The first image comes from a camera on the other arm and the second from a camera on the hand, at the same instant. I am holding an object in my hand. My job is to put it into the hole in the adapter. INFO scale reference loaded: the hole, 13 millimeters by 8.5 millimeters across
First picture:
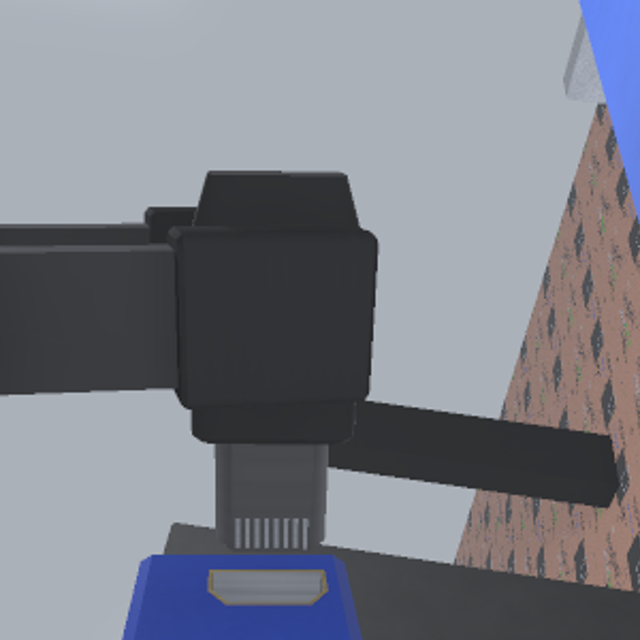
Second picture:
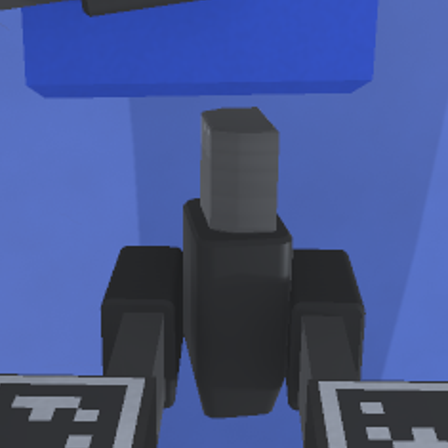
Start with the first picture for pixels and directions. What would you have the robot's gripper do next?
It's lined up and straight, so guide it straight in.
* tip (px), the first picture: (270, 539)
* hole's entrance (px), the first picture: (267, 587)
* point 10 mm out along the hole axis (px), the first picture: (269, 506)
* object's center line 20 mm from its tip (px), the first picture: (272, 360)
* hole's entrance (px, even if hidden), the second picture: (239, 69)
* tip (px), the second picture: (237, 118)
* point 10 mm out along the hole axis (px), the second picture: (238, 149)
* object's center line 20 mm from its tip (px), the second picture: (234, 269)
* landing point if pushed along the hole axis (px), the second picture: (238, 69)
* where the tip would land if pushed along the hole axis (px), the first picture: (269, 587)
